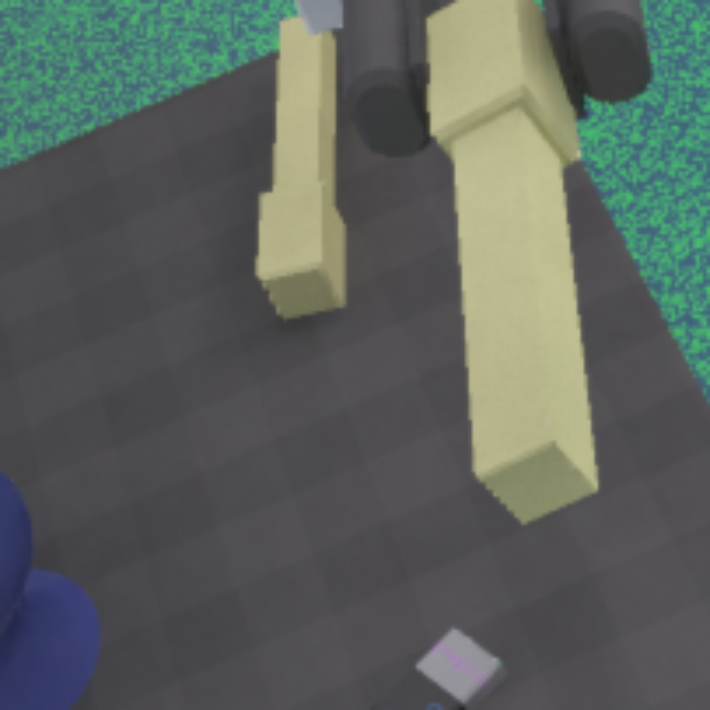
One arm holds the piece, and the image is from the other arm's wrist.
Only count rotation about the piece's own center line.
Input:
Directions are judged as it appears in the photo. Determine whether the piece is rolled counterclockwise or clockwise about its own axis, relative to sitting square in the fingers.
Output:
Counterclockwise

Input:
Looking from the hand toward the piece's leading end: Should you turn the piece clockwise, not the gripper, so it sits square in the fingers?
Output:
No

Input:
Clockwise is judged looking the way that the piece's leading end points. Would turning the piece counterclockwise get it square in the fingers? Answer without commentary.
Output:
Yes
